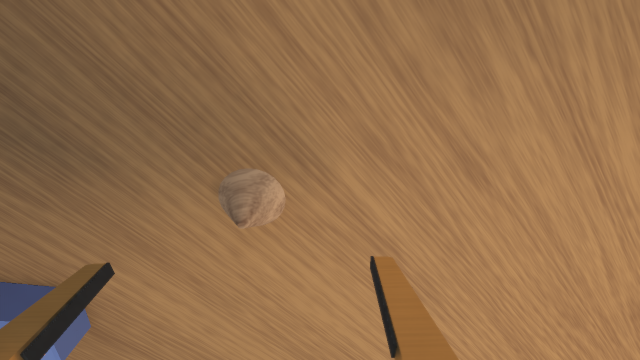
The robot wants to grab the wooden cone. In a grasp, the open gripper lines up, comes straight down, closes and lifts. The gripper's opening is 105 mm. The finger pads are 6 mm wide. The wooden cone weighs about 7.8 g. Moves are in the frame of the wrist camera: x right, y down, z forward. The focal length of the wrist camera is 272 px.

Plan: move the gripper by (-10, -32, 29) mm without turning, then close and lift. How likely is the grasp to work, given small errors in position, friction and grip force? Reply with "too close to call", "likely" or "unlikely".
unlikely
